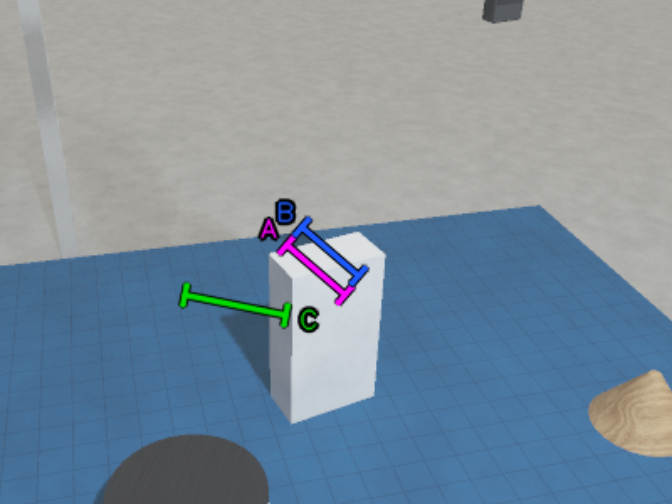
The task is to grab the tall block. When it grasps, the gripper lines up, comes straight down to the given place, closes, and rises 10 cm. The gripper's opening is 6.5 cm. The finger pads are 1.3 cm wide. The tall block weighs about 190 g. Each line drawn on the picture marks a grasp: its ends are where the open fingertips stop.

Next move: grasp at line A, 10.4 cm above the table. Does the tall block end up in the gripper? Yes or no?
Yes
